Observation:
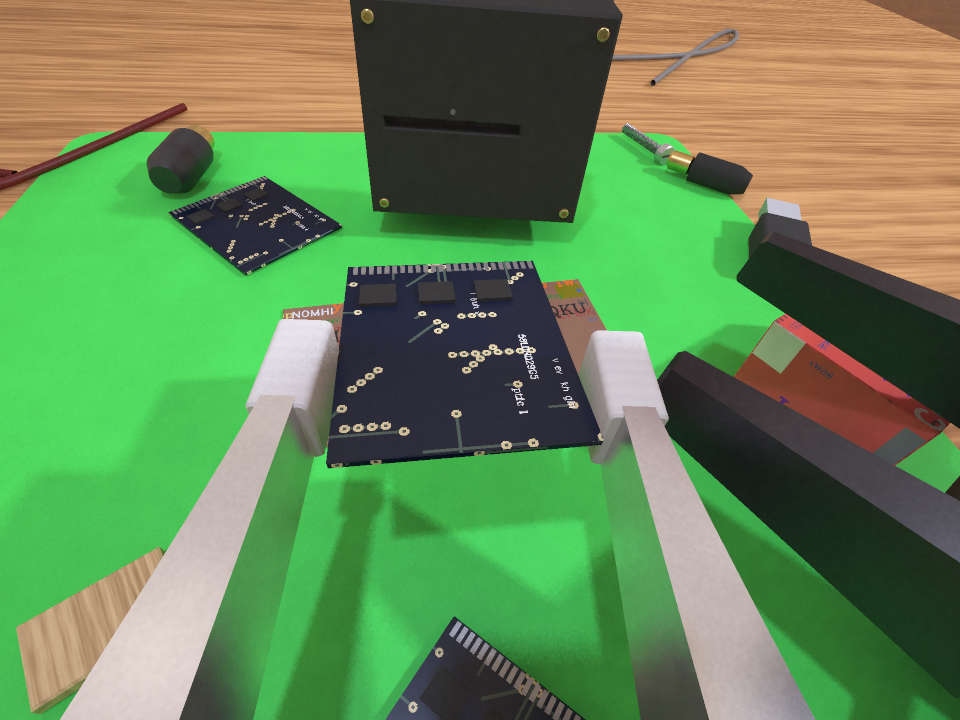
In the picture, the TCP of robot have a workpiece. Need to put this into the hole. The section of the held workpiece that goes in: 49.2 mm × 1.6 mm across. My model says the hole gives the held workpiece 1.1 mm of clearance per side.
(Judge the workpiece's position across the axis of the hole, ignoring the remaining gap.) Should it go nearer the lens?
Yes
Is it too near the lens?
No
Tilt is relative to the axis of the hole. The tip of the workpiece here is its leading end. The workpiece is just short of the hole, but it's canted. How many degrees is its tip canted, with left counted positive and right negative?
+7°
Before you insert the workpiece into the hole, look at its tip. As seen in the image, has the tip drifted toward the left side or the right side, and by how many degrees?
The left side, 7 degrees
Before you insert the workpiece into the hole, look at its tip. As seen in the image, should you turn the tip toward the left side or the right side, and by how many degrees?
The right side, 7 degrees
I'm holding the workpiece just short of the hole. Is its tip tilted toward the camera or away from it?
Away from the camera.
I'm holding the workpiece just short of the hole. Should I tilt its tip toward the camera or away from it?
Toward the camera.
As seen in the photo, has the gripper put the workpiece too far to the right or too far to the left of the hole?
It has put it too far to the right.
